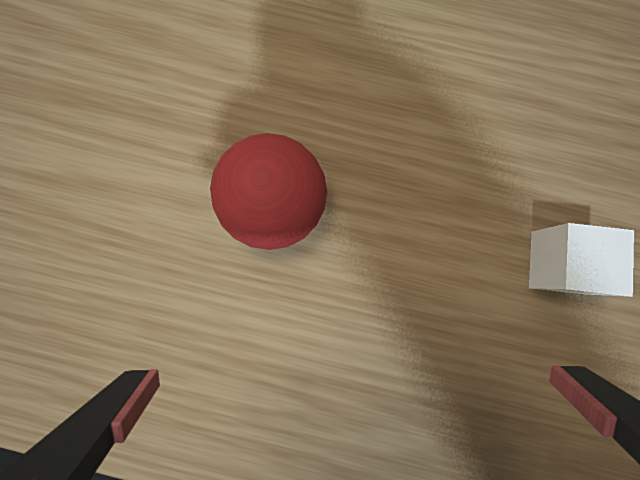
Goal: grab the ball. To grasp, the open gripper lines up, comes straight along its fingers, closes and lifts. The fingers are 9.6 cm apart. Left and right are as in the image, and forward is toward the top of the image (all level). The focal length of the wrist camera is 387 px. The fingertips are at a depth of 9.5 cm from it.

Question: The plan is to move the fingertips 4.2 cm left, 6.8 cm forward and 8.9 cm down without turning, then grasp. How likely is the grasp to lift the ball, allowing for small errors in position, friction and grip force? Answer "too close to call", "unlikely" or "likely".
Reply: too close to call
